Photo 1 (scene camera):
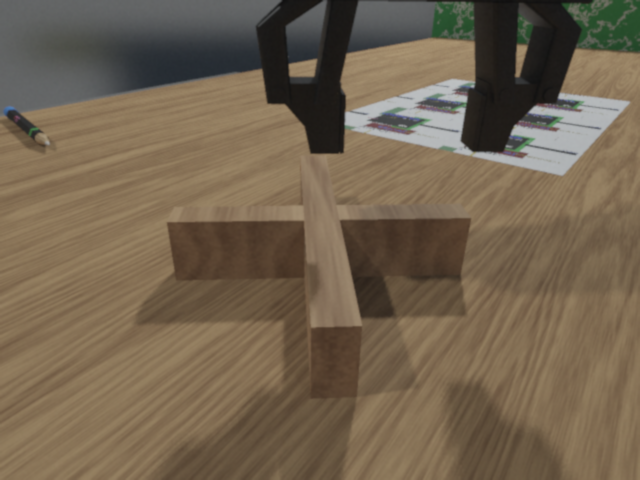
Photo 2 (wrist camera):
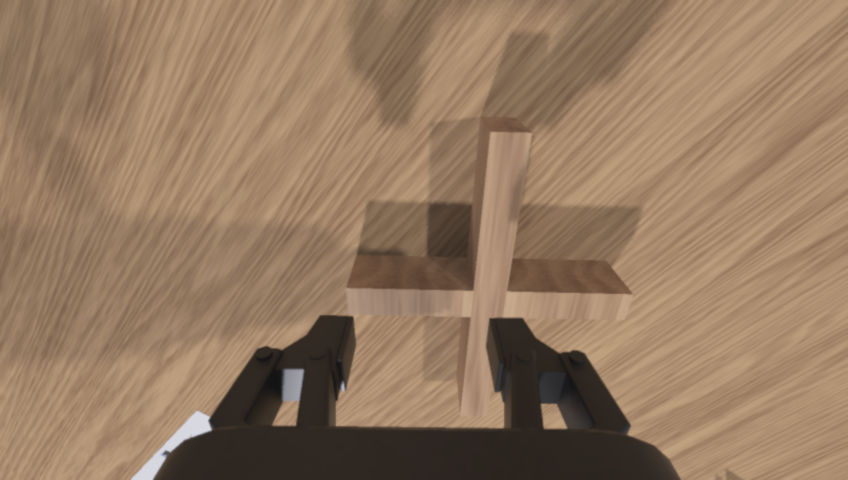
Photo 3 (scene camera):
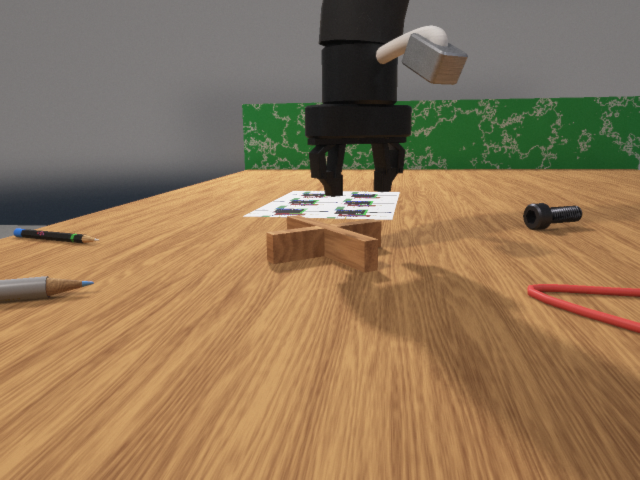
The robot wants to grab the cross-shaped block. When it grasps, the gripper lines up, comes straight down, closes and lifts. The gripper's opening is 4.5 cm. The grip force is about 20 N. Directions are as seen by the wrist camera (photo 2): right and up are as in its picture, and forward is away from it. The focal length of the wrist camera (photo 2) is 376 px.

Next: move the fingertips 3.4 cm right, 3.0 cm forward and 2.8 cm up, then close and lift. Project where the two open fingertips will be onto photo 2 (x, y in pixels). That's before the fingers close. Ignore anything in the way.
(448, 247) and (554, 248)

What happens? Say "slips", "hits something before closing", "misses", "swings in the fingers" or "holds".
holds
